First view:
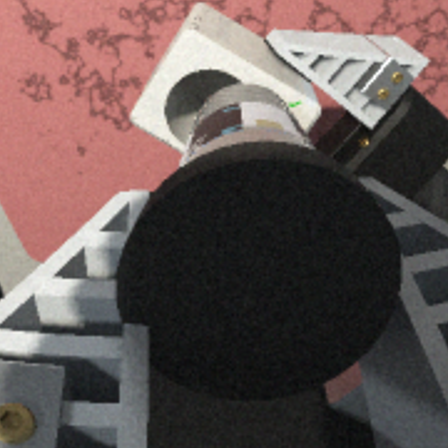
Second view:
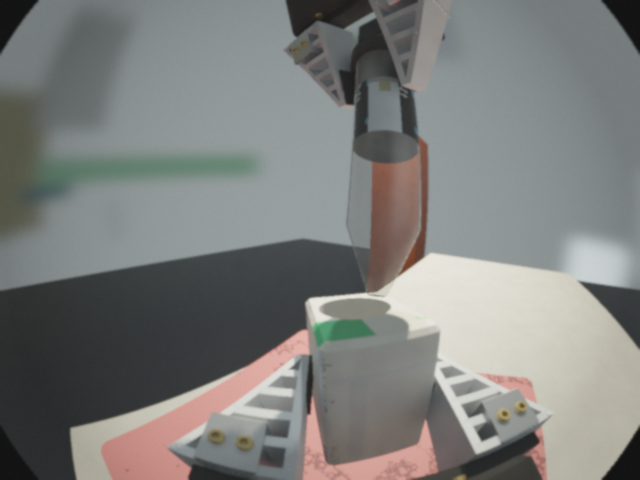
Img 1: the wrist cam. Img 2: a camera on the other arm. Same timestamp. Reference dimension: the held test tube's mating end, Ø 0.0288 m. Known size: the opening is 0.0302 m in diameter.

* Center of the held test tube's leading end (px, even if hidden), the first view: (242, 117)
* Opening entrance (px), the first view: (209, 111)
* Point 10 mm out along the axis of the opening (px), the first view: (207, 122)
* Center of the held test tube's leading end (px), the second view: (376, 295)
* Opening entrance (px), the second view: (354, 306)
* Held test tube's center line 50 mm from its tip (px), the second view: (385, 170)
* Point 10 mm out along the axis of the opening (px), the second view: (354, 283)
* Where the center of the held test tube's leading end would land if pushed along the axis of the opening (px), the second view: (376, 311)
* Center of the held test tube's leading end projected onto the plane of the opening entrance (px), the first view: (242, 110)
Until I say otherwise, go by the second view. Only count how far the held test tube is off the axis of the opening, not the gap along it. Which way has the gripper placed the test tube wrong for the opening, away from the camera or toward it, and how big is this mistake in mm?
Toward the camera, 6.8 mm.
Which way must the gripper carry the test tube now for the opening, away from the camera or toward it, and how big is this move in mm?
Away from the camera, 6.8 mm.
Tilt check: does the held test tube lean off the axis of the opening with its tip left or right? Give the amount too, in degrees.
Left, 7°
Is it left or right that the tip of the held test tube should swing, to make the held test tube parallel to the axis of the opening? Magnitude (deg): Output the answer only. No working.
Right, 7°
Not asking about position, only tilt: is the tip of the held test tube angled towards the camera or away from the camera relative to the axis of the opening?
Towards
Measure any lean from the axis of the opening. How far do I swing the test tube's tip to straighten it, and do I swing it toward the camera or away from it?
8°, away from the camera
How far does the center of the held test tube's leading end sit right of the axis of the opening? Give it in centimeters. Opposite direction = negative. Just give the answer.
0.87
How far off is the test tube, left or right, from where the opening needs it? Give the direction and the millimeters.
8.7 mm right
